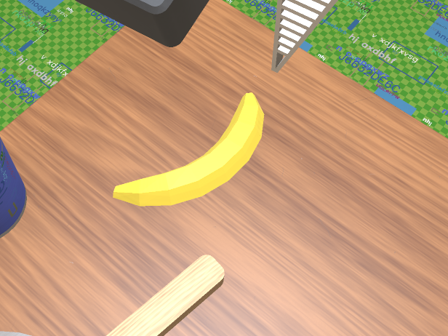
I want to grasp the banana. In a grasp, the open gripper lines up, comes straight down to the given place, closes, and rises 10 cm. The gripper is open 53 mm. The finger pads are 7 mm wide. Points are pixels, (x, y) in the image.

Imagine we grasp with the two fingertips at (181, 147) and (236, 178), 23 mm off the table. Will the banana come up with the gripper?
No
